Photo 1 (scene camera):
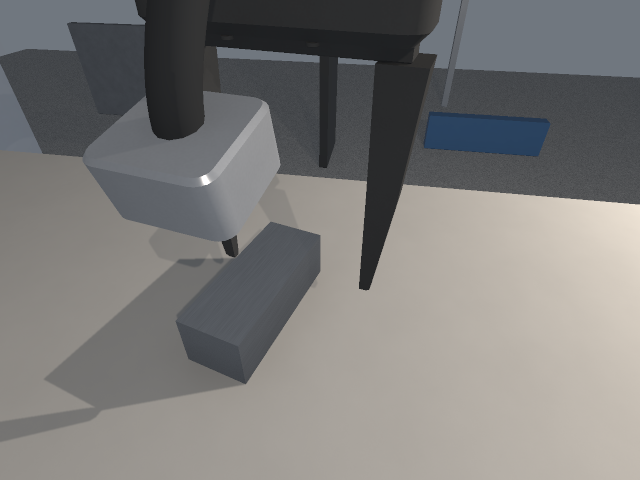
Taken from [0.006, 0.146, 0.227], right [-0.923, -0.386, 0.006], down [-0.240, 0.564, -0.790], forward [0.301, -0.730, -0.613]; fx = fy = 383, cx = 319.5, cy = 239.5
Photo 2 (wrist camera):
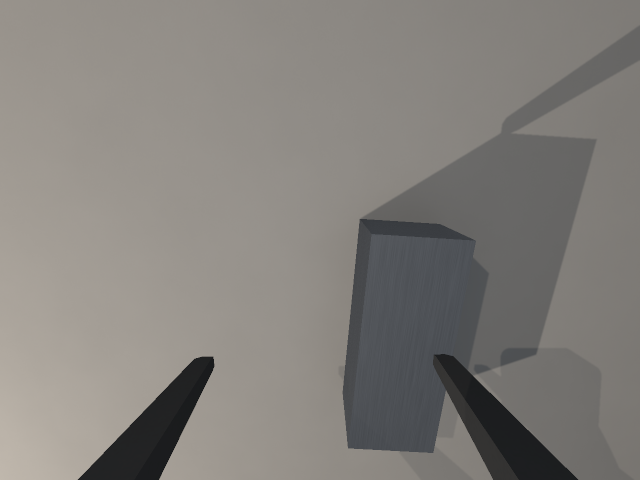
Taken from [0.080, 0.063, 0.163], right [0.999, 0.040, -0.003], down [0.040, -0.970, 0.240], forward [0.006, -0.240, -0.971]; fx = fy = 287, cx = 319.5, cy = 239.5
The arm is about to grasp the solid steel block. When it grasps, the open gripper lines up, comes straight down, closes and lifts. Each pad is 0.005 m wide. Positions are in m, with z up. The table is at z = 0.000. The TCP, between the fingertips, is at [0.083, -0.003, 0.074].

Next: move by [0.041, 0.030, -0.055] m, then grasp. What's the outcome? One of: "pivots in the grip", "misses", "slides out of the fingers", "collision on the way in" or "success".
pivots in the grip
